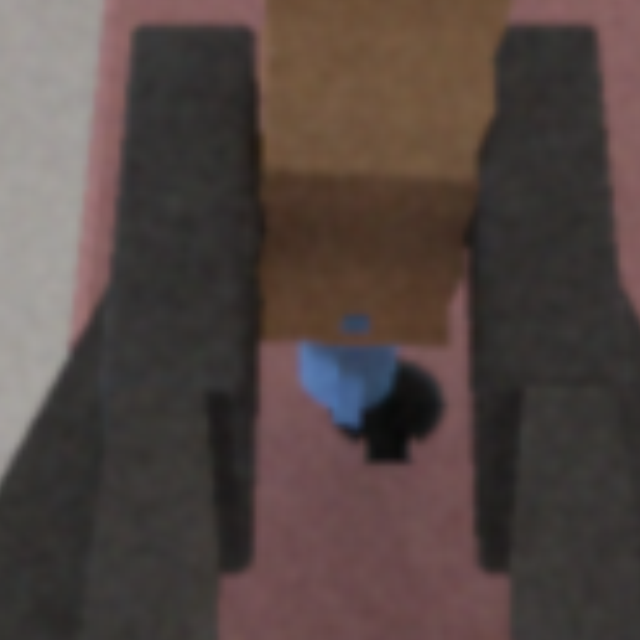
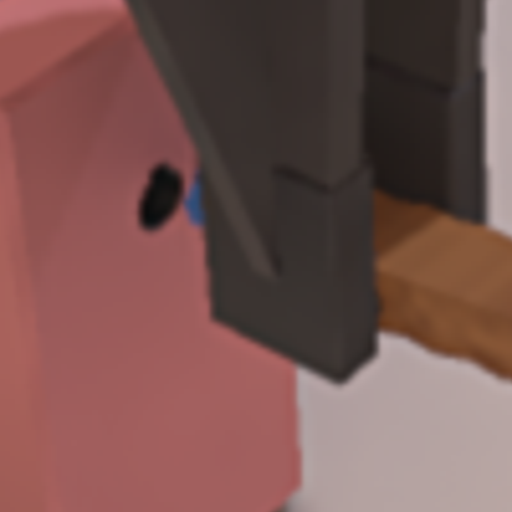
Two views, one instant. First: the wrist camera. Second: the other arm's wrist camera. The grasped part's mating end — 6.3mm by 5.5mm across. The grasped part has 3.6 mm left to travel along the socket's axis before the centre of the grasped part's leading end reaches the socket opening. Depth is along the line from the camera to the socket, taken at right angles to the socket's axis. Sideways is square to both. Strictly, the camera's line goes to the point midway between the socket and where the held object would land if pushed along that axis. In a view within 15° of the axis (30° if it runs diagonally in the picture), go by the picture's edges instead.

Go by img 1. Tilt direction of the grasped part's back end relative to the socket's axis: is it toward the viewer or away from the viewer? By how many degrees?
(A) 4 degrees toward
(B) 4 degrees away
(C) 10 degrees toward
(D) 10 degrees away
C

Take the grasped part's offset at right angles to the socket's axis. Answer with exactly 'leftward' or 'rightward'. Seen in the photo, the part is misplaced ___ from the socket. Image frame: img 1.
leftward

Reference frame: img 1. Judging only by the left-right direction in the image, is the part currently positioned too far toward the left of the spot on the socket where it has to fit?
Yes

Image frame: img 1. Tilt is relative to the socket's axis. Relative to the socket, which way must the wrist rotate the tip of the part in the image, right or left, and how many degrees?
Right, 3 degrees

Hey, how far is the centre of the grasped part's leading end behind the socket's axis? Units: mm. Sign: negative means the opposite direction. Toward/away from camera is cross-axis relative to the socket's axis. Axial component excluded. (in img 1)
0
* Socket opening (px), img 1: (387, 403)
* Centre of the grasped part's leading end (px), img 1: (346, 368)
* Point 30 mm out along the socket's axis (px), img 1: (391, 42)
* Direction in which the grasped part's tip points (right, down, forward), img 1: [-0.05, 0.51, 0.86]
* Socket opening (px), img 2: (160, 199)
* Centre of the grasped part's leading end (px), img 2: (204, 199)
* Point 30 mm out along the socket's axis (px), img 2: (403, 319)
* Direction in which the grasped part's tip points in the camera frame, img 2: [-0.72, -0.18, 0.68]
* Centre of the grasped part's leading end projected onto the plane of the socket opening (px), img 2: (176, 186)
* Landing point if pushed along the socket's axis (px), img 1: (346, 406)
